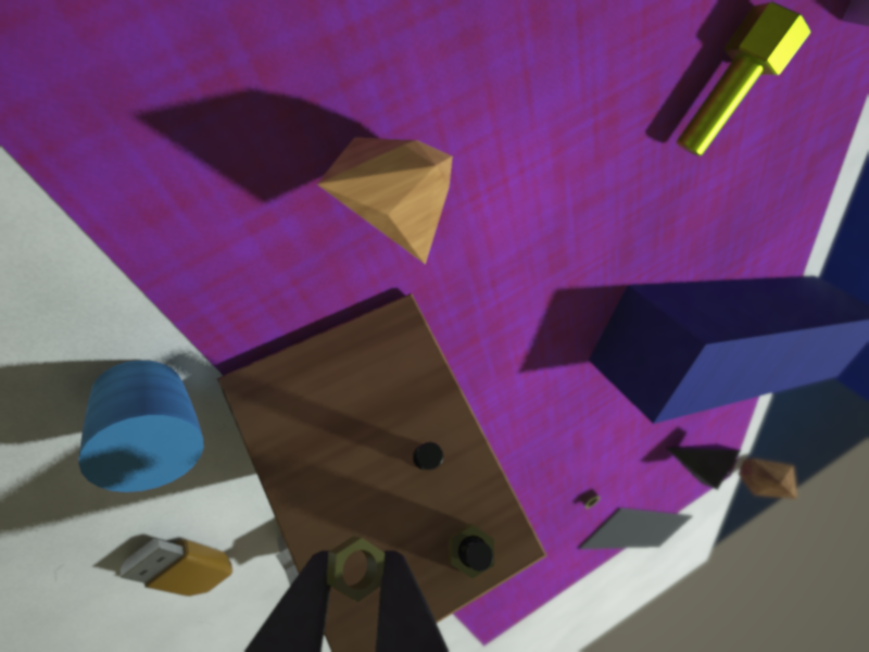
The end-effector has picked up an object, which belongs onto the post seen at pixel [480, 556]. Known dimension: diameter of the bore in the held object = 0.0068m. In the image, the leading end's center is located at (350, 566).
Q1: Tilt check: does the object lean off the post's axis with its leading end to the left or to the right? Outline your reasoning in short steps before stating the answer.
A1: Leading end at (350, 566)
10 mm back along its center line: (369, 573)
If it were straight, that would be at (349, 575)
The difference has a component of 20.7 px to the right
At about 5.65 px/mm, that's 20.7 / 5.65 = 3.7 mm
Its back end leans asin(3.7 / 10) = 22° that way, so its leading end points to the left
Final answer: Left
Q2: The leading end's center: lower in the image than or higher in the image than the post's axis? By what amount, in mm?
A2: Lower, 0.7 mm
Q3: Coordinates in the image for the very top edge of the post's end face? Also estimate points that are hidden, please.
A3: (479, 541)
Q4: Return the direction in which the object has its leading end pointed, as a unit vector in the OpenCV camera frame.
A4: [-0.48, 0.26, 0.84]
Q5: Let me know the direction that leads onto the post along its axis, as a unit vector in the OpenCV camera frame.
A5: [-0.12, 0.27, 0.95]
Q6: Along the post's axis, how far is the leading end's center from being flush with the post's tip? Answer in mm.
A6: Unclear from nearly end-on: probably 0 to 6 mm. A look from the side would help.
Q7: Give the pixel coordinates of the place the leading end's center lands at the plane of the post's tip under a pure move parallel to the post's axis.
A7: (351, 563)
